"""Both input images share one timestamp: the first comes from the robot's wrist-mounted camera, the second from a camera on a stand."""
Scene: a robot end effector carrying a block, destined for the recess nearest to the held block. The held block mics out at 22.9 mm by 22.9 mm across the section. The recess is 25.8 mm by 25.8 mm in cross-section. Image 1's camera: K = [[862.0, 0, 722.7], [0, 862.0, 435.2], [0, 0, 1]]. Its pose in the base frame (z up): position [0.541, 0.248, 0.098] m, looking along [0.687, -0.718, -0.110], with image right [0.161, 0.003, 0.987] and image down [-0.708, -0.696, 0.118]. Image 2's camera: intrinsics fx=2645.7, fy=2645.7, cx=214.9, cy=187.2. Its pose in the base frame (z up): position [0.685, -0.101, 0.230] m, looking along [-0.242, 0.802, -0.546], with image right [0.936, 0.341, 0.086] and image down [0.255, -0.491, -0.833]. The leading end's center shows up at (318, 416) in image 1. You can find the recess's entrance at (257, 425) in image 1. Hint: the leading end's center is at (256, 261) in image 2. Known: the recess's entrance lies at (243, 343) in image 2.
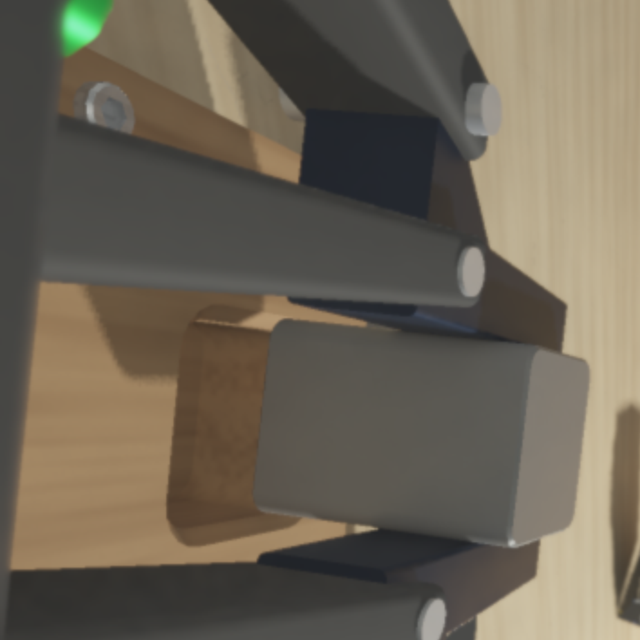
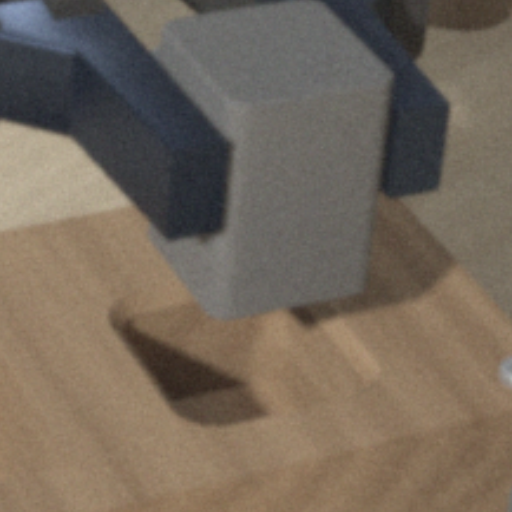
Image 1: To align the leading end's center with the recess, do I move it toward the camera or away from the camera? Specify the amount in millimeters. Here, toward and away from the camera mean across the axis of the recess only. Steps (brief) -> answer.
Image 1: leading end at (318, 416), recess at (257, 425)
Image 2: leading end at (256, 261), recess at (243, 343)
Let g be the gap along the axis, d the offset away from image 1's camera, and s the offset downward in image 1
s ≈ -2.2 mm
In image 1 it looks 6.7 mm out along the axis: 0.82 g + 0.57 d + 0.01 s = 6.7
In image 2 it looks 10.7 mm out along the axis: 0.81 g - 0.54 d - 0.26 s = 10.7
Solving: g = 10.4 mm, d = -3.2 mm
Answer: Away, 3.2 mm

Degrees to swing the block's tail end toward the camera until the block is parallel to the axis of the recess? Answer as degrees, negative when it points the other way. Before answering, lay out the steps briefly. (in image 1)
If it were straight, the block would be seen about 59° from end-on
It's seen about 57° from end-on
Its tail end leans 59 - 57 = 2° toward the camera, so its leading end points away from the camera
Answer: -2

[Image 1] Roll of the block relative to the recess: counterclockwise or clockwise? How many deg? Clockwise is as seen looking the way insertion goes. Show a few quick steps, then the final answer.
Across its leading end, its midline runs from (309, 502) to (328, 330)
Matched to the recess, that would run from (310, 502) to (327, 330)
So it's rolled about 1° clockwise
Answer: Clockwise, 1 degree
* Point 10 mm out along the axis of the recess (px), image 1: (328, 434)
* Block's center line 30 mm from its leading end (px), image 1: (544, 444)
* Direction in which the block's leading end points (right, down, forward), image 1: [-0.98, -0.12, 0.14]
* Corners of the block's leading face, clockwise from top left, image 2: (144, 232), (294, 204), (370, 291), (215, 323)
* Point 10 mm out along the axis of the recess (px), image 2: (250, 280)
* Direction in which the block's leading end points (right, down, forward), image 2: [-0.07, 0.85, 0.52]
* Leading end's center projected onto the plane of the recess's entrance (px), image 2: (249, 326)
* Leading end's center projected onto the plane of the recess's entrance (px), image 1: (243, 407)
